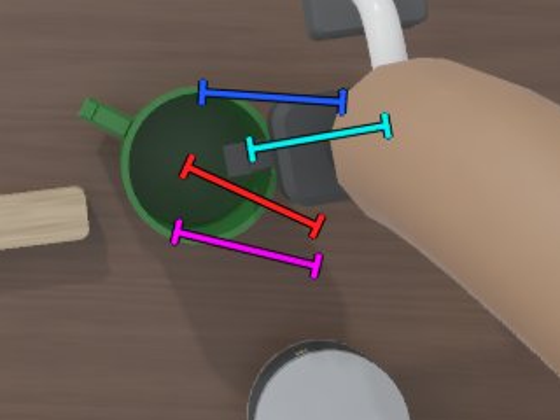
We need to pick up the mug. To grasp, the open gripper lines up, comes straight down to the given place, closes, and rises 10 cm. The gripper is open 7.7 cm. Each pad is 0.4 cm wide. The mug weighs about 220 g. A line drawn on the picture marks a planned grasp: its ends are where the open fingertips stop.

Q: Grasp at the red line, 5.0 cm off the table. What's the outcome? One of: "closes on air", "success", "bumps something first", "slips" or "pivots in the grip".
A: success
